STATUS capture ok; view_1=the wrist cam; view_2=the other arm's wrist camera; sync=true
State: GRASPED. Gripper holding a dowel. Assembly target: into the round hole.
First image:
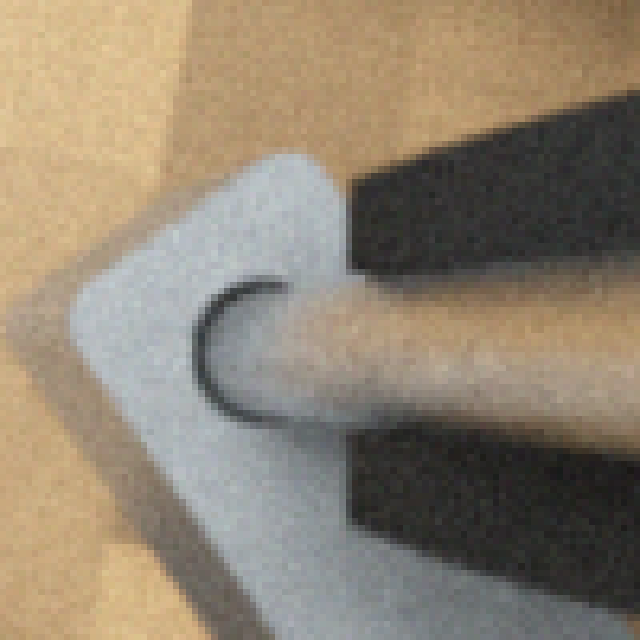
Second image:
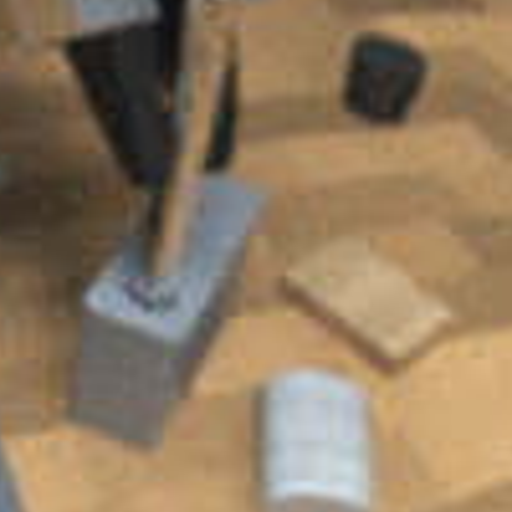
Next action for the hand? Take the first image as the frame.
It's lined up and straight, so push it straight in.
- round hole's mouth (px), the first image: (263, 352)
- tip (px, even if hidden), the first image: (262, 353)
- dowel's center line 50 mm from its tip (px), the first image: (503, 353)
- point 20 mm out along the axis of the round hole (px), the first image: (339, 352)
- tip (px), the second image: (152, 292)
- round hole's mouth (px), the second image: (152, 292)
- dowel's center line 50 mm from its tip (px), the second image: (193, 103)
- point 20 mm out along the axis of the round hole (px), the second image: (167, 222)
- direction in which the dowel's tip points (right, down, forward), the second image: [-0.07, 0.68, 0.73]
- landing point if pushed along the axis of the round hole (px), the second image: (152, 292)
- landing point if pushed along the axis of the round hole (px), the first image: (262, 353)
